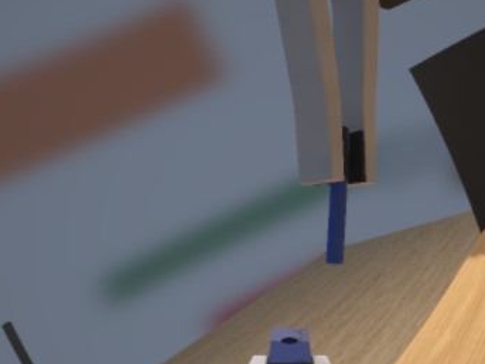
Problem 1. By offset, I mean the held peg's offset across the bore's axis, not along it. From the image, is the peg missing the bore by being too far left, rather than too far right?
No
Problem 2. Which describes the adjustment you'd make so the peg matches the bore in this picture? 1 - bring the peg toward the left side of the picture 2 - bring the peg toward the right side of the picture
1
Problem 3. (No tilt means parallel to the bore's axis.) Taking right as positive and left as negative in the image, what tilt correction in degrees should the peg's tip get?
3°
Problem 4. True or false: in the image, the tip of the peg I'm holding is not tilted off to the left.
False
